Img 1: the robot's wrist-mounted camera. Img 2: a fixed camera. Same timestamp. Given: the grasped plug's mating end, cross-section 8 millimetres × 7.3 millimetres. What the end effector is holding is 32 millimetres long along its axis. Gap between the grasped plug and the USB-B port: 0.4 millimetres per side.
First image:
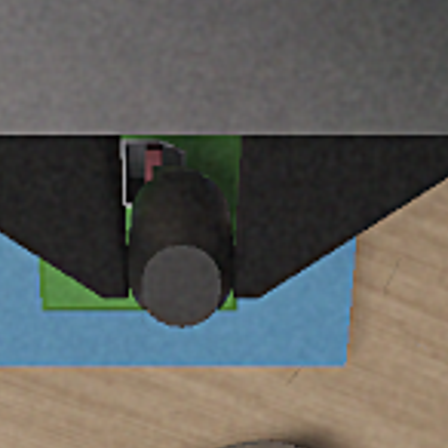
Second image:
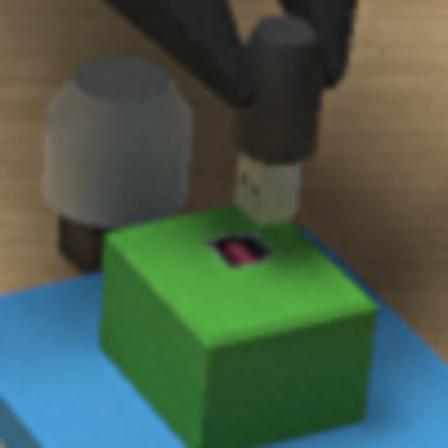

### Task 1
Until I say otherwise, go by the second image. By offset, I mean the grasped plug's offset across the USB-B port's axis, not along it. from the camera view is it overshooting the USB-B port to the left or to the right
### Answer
to the right
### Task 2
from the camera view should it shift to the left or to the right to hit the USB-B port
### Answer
to the left
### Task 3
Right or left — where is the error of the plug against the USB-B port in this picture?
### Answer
Right
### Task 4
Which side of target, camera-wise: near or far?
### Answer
Far.
